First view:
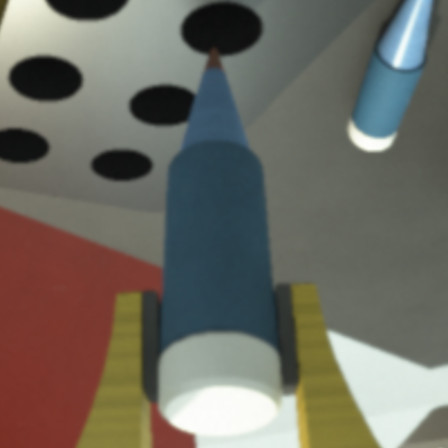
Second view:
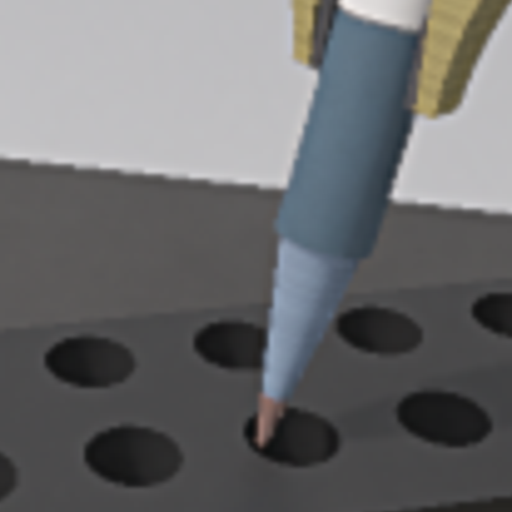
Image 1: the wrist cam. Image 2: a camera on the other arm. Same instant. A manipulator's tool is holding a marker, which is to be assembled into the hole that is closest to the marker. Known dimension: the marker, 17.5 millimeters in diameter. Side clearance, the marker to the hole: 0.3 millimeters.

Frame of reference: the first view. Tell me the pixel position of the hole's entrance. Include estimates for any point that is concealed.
[221, 30]

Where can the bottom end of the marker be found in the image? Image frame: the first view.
[213, 51]

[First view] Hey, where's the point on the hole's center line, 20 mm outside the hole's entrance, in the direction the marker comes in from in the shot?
[226, 102]

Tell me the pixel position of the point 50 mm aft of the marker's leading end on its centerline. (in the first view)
[216, 214]

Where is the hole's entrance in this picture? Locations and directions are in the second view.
[292, 436]

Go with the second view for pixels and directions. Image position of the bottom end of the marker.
[261, 442]

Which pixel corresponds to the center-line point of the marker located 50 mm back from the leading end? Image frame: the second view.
[340, 186]

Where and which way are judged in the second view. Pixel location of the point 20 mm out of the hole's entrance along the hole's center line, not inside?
[306, 347]

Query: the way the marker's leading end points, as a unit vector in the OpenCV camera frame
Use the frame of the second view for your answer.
[-0.21, 0.89, 0.41]

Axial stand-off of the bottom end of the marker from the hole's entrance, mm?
0.6 mm

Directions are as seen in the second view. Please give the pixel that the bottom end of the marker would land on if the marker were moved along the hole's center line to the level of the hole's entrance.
[261, 445]

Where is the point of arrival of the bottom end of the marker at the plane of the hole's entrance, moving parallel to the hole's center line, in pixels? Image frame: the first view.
[213, 49]

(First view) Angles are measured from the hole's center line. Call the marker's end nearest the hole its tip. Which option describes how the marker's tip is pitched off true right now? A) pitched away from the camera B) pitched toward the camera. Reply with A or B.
A

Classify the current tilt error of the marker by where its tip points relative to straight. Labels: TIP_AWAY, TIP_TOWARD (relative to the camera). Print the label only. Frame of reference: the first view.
TIP_AWAY

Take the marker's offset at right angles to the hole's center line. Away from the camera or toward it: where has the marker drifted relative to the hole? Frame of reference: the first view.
Away from it

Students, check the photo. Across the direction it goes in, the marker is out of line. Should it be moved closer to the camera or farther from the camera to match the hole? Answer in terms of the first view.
Closer

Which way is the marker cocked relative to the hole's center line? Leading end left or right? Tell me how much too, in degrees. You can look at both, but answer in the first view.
Right, 1 degree

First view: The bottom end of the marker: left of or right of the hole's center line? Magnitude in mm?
Left, 2.0 mm

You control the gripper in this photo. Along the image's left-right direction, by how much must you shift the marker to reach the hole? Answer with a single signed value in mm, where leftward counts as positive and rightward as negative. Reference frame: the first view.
-2.0 mm

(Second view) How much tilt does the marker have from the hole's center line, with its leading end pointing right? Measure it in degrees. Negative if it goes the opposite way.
-8
